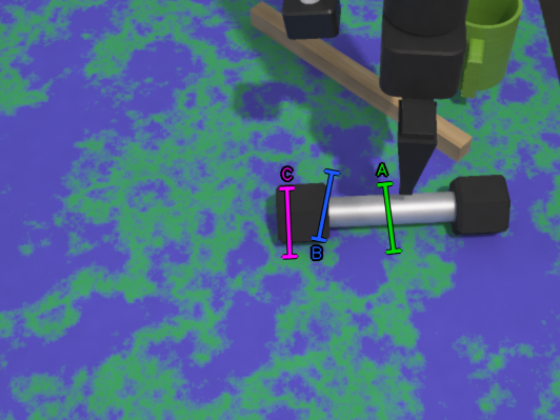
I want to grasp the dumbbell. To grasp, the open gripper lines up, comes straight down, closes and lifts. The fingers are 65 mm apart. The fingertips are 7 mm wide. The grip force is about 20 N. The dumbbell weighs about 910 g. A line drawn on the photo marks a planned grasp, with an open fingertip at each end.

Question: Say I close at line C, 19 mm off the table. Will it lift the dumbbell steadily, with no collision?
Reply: No
